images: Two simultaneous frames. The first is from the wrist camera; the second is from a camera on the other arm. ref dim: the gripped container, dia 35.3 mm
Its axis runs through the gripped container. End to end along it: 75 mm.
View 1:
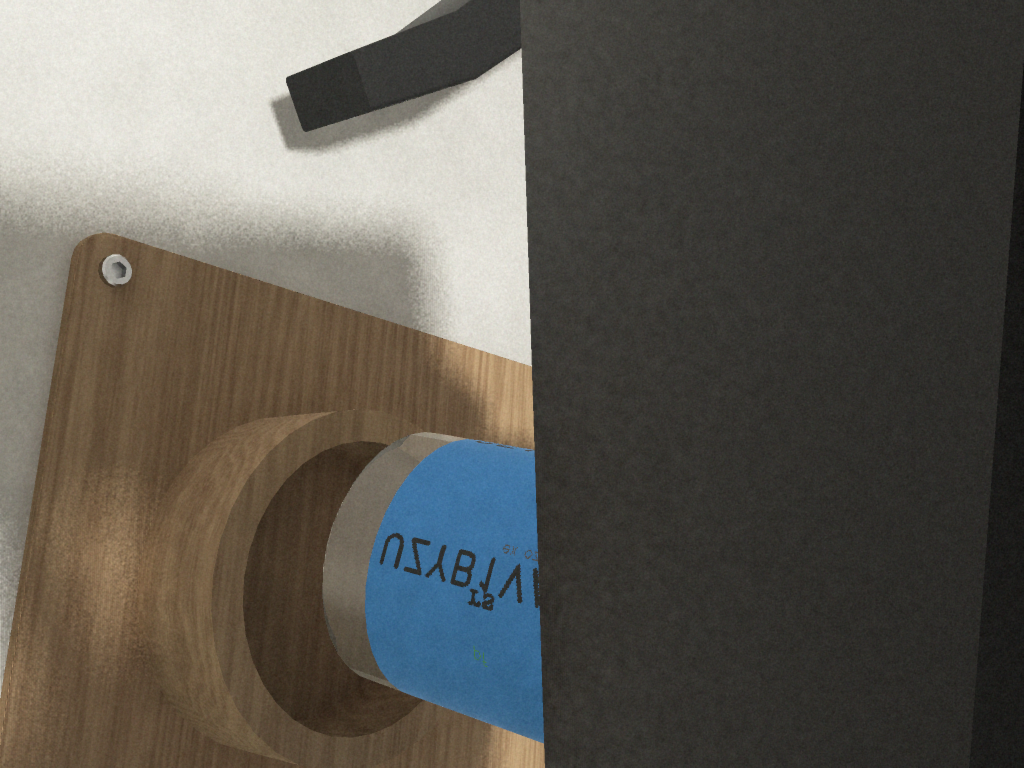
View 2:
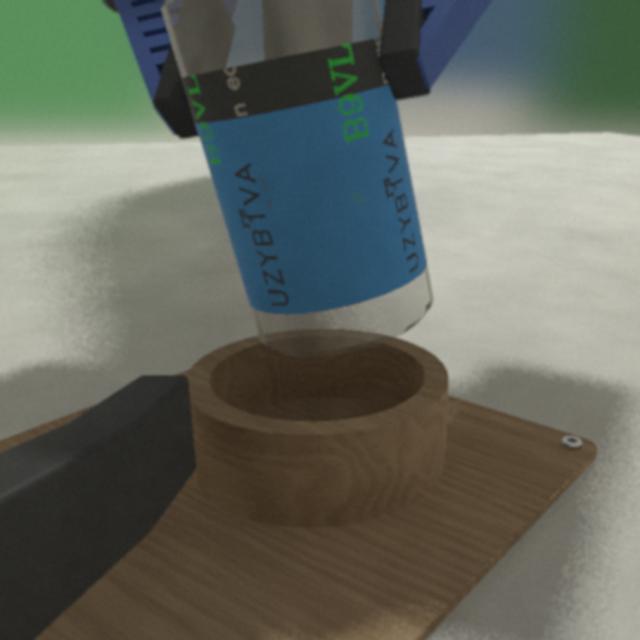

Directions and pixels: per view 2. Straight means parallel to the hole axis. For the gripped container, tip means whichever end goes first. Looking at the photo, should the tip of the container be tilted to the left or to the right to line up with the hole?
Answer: To the left.

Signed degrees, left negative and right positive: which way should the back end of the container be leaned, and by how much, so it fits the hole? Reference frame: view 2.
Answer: +13°

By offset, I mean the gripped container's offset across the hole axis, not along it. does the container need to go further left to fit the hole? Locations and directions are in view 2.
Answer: yes

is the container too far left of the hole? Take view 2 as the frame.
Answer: no
